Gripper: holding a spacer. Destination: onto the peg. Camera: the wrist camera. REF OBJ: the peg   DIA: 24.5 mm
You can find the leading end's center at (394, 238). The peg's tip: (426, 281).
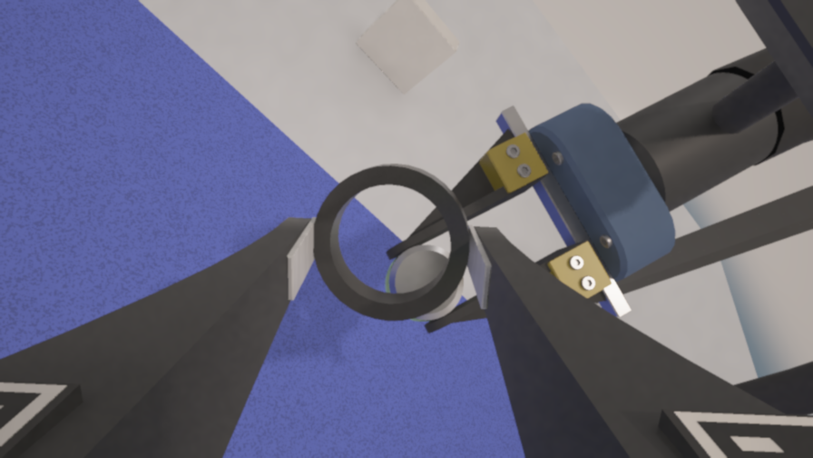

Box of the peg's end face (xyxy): [395, 250, 458, 313]
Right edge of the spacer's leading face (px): (469, 241)
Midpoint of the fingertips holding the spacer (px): (392, 238)
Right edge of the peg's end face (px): (458, 281)
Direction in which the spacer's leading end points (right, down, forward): [0.12, -0.19, 0.97]

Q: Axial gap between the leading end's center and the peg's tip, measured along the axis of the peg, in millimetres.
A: Hard to tell from nearly end-on: about 0 to 17 mm. A side view would help.
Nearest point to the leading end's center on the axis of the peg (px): (428, 280)
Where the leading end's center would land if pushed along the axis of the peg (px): (394, 242)

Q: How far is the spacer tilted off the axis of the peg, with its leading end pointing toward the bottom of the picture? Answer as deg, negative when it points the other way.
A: -19

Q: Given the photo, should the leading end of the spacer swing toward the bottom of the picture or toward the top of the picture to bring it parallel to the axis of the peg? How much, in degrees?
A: Down, 19 degrees

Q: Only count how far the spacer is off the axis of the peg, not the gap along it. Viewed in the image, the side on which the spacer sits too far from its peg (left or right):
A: Left

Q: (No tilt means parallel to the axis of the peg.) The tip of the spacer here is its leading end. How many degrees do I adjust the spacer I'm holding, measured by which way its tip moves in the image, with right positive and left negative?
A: -8°

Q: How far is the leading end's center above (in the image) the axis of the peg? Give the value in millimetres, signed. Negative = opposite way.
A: 12.8
